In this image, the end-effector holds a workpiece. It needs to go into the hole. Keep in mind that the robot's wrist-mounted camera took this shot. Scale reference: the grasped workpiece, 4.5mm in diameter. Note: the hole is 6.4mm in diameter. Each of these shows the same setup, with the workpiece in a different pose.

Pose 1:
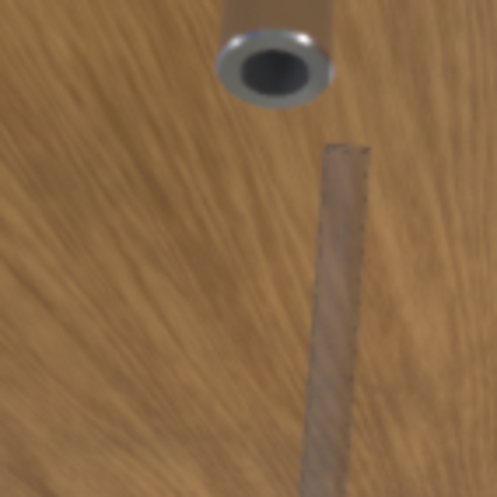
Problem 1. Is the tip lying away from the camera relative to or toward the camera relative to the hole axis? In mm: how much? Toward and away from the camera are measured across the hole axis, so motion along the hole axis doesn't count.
away, 7 mm
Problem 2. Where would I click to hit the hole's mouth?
[274, 73]
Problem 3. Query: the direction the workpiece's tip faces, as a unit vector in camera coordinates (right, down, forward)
[0.07, -0.99, -0.10]

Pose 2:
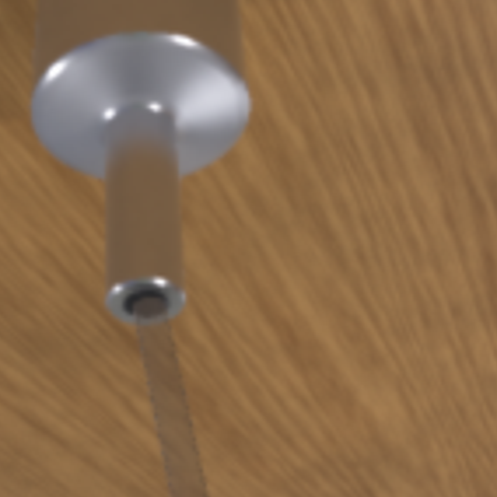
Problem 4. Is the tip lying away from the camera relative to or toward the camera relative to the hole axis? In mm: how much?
toward, 1 mm
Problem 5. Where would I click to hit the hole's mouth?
[146, 304]
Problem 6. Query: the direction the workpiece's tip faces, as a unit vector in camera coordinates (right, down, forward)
[-0.22, -0.85, 0.48]

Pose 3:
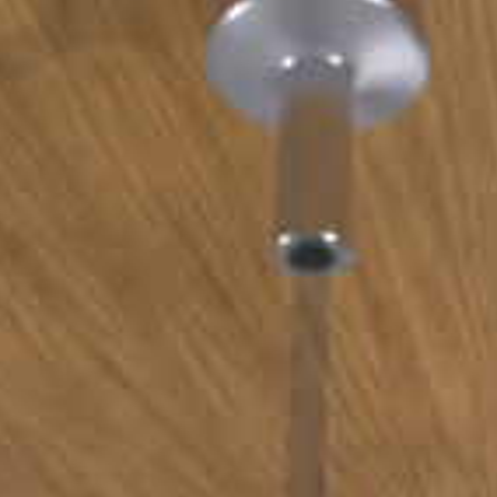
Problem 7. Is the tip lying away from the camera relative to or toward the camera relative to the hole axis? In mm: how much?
0 mm
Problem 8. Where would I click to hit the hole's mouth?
[311, 258]
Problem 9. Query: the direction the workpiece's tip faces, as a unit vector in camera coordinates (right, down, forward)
[0.05, -0.90, 0.44]

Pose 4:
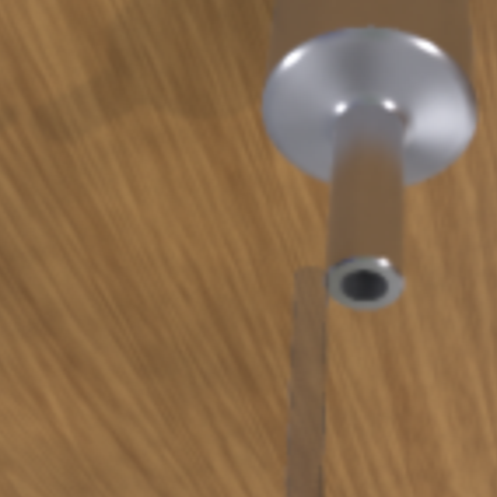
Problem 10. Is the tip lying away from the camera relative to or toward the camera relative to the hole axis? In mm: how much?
toward, 4 mm
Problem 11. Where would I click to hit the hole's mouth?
[364, 286]
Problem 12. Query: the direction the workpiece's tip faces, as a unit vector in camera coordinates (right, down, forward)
[0.05, -0.90, 0.44]

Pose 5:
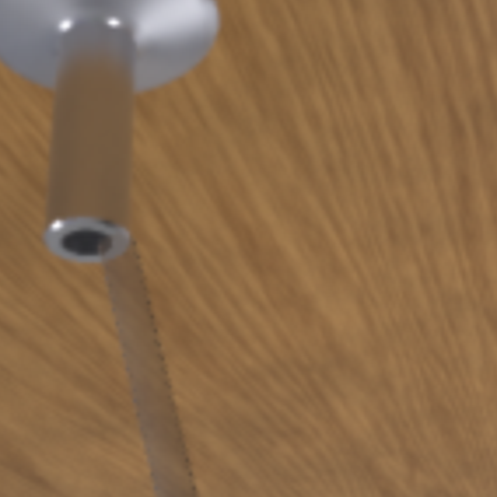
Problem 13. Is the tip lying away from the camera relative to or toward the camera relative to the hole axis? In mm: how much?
toward, 5 mm
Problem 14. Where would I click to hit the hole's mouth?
[86, 242]
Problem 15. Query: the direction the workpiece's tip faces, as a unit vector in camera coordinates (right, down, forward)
[-0.25, -0.93, 0.27]

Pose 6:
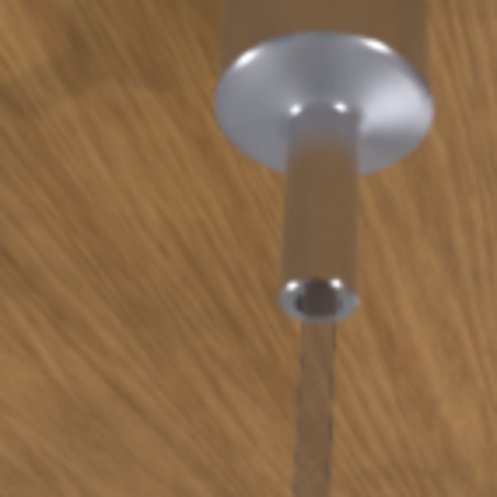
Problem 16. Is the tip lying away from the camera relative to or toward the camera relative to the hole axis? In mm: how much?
toward, 4 mm
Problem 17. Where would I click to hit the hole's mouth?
[317, 304]
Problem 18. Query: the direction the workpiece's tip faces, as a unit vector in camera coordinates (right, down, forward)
[0.06, -0.88, 0.48]

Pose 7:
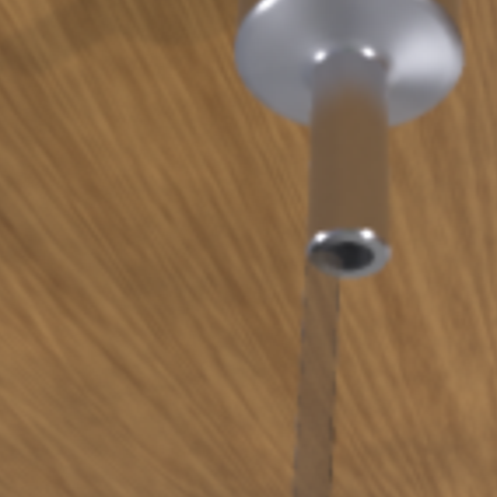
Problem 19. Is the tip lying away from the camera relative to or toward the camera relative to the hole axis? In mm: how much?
0 mm
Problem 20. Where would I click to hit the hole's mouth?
[348, 256]
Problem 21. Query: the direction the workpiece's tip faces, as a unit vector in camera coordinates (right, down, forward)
[0.06, -0.92, 0.39]

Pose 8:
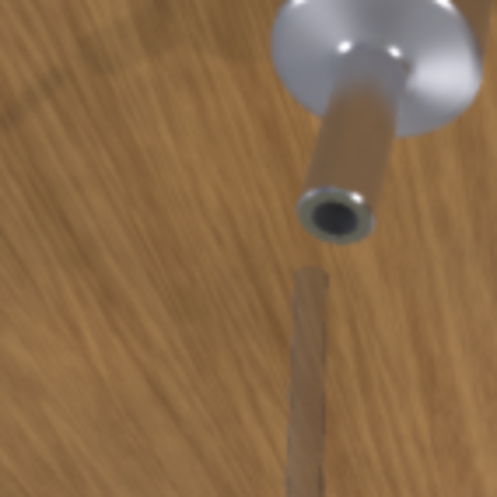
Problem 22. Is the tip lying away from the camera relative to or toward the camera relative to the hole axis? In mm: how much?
away, 1 mm
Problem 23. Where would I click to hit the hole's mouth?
[335, 218]
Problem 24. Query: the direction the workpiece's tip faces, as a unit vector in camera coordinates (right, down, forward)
[0.05, -0.90, 0.44]
